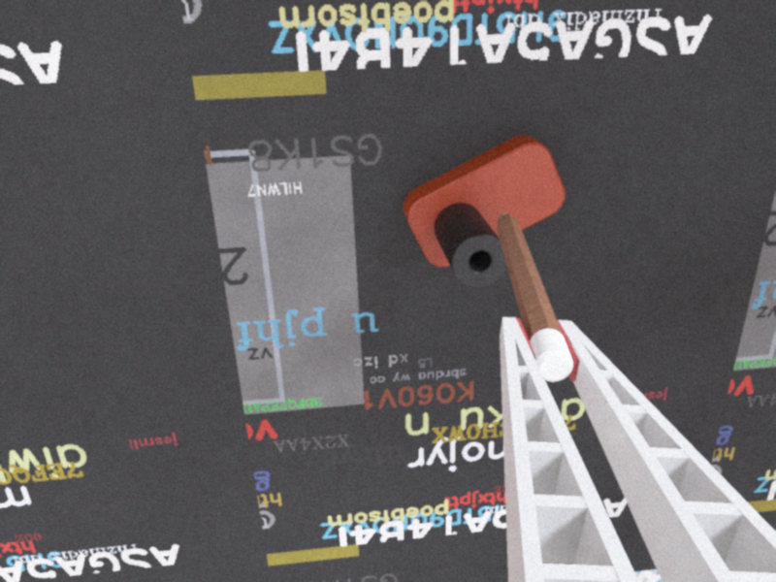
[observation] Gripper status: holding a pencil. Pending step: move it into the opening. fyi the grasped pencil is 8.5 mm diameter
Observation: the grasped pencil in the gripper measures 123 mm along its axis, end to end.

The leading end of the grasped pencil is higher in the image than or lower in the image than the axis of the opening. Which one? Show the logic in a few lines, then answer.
Leading end at (503, 212), opening at (480, 262)
Gap along the axis ≈ 0.2 mm
Pushed straight in, it lands at (503, 212)
Its miss has a component of 49.1 px toward the top of the picture
Scale that way ≈ 2.29 px/mm
Offset = 49.1 / 2.29 = 21.4 mm
=> Higher

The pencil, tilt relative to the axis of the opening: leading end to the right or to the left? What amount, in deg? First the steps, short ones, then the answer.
Leading end at (503, 212)
50 mm back along its center line: (517, 256)
If it were straight, that would be at (543, 259)
The difference has a component of 25.6 px to the left
At about 2.92 px/mm, that's 25.6 / 2.92 = 8.8 mm
Its tail end leans asin(8.8 / 50) = 10° that way, so its leading end points to the right
=> 10° right

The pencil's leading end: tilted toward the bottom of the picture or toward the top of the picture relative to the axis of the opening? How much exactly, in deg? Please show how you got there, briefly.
Leading end at (503, 212)
50 mm back along its center line: (517, 256)
If it were straight, that would be at (543, 259)
The difference has a component of 3.2 px toward the top of the picture
At about 2.79 px/mm, that's 3.2 / 2.79 = 1.1 mm
Its tail end leans asin(1.1 / 50) = 1° that way, so its leading end points toward the bottom of the picture
=> 1° down
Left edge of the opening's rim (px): (469, 262)
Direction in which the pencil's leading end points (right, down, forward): [0.07, -0.40, 0.91]
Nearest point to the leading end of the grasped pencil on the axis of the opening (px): (481, 262)
